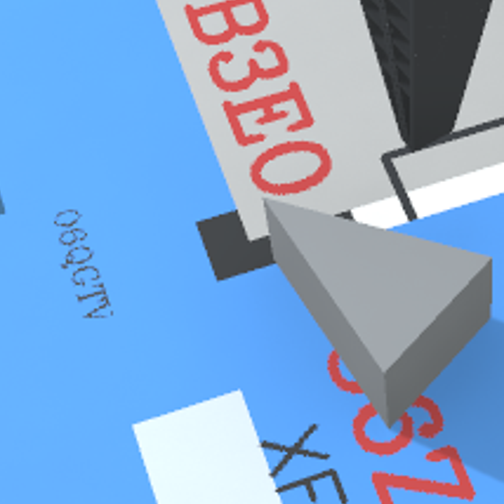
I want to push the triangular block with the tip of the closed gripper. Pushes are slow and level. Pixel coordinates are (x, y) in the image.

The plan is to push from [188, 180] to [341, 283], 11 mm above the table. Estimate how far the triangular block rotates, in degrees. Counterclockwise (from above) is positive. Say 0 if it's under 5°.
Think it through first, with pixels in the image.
In the image, it goes mostly right.
The center of mass is at [381, 304]. Projected to the push's height, it's at [381, 309].
The push's line passes through the center of mass.
Pushing right, through the center of mass, slides it with almost no turn.
Answer: 0
